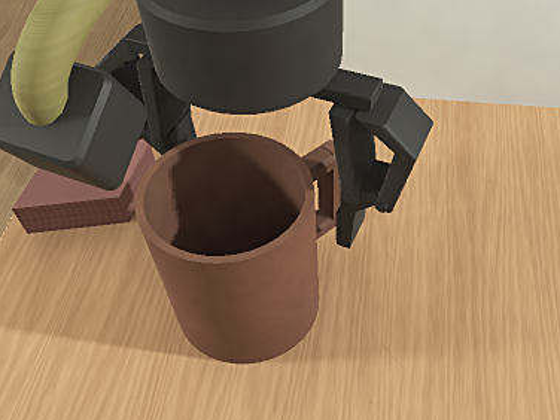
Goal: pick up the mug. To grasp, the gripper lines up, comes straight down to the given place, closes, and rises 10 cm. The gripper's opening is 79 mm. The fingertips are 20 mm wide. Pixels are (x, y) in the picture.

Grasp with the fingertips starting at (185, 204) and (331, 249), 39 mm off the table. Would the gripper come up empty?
No
